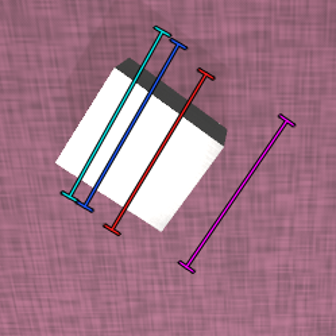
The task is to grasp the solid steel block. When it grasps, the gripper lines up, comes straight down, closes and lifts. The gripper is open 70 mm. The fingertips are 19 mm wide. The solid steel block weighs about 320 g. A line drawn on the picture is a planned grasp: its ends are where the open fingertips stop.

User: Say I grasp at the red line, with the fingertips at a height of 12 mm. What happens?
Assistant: It's held firmly, and lifts cleanly.
